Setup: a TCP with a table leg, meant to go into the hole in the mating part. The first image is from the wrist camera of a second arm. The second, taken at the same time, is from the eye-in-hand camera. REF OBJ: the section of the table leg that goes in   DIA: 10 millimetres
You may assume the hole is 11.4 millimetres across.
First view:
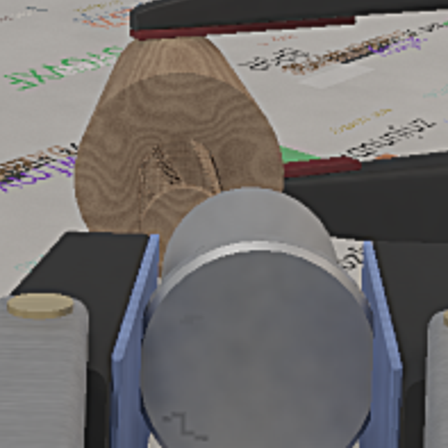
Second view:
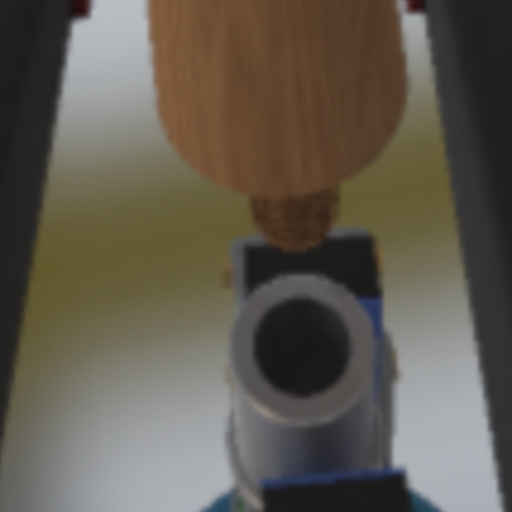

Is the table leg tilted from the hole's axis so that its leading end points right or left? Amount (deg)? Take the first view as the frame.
2 degrees right
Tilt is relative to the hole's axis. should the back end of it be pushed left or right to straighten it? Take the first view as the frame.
right
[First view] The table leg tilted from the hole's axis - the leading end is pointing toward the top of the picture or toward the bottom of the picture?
Down
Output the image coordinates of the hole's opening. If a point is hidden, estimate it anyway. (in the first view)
(250, 274)
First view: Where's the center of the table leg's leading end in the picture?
(184, 229)
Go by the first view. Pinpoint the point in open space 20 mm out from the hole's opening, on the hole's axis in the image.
(245, 225)
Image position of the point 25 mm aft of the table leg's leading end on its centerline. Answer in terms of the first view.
(179, 173)
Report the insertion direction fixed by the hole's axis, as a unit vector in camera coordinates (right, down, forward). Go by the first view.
[0.05, 0.02, -1.00]
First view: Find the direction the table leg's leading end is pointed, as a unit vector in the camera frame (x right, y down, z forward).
[0.09, 0.06, -0.99]
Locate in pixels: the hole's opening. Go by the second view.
(301, 345)
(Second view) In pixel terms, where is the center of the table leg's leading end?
(295, 209)
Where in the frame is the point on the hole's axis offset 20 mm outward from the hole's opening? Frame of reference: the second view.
(298, 260)
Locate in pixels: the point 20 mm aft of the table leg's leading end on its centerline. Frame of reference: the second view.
(283, 102)
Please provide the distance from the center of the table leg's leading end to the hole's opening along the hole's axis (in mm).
18.3
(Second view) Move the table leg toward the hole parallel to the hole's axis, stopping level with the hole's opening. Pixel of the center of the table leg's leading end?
(298, 288)
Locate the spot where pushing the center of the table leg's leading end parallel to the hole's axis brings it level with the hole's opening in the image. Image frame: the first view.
(181, 275)
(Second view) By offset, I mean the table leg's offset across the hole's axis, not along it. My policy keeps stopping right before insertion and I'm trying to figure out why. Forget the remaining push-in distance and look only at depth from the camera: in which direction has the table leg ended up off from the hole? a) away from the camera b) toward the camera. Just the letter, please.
a
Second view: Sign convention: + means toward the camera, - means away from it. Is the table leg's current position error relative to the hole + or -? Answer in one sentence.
The error is -.
